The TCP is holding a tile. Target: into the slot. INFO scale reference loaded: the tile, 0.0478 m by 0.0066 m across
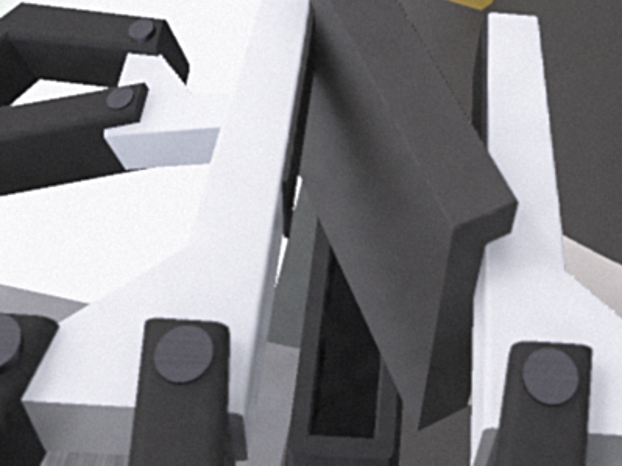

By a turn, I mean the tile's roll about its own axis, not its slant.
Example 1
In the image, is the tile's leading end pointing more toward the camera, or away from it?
Away
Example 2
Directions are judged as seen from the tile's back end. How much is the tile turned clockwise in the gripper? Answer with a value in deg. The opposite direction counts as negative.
-29
